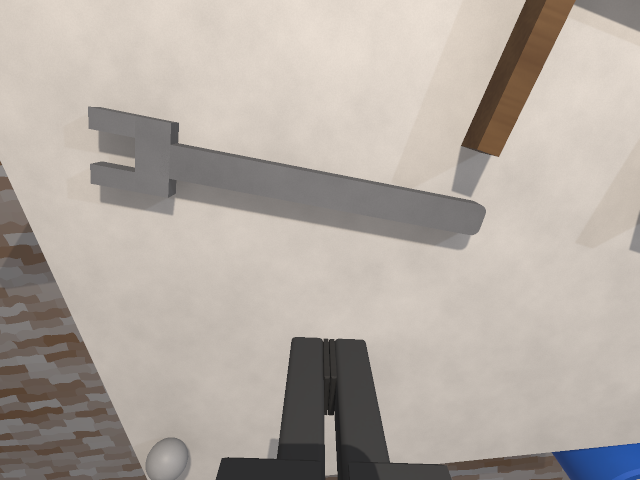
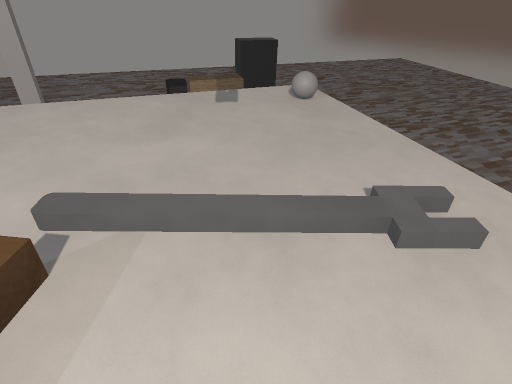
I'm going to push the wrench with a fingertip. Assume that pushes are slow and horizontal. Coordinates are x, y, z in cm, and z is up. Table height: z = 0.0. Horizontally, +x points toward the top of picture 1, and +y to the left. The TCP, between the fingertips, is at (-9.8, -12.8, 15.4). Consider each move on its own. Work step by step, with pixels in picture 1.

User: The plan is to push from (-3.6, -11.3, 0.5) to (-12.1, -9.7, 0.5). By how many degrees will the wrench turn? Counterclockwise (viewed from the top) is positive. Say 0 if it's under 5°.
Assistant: Center of mass: (276, 180)
Path: (302, 136) to (283, 251)
Looking along the push, its line passes 1.3 cm left of the center of mass.
Pushing on the left turns it clockwise.
Answer: -25

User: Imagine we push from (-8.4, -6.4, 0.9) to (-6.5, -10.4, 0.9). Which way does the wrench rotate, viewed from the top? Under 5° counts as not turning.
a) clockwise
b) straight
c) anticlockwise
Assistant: Center of mass: (276, 180)
Path: (234, 205) to (290, 179)
Looking along the push, its line passes 0.3 cm right of the center of mass.
That leaves almost no lever to turn it.
Answer: b

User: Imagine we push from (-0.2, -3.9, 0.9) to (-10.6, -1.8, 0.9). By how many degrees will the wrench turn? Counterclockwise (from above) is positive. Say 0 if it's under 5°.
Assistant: Center of mass: (276, 180)
Path: (184, 80) to (176, 234)
Looking along the push, its line passes 6.7 cm right of the center of mass.
Pushing on the right turns it counterclockwise.
Answer: 31

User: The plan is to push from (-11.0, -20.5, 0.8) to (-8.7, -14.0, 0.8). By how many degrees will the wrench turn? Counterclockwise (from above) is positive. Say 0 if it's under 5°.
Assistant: Center of mass: (276, 180)
Path: (426, 239) to (340, 210)
Looking along the push, its line passes 0.5 cm left of the center of mass.
The fingertip meets that side 82° from head-on, so it slides along it, and the force ends up near the center of mass.
Answer: 0
